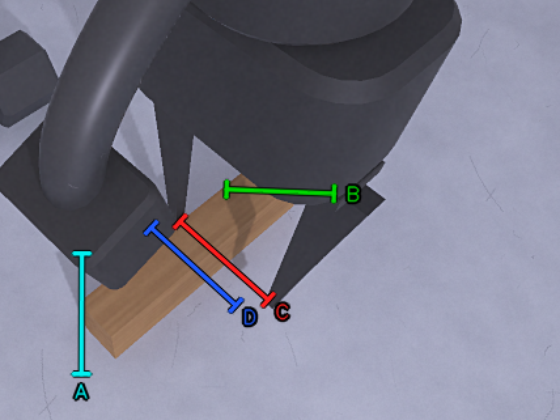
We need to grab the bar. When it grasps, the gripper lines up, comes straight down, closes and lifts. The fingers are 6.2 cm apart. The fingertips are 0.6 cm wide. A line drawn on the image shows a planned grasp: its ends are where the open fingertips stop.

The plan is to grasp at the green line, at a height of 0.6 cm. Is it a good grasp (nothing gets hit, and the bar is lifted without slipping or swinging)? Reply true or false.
false
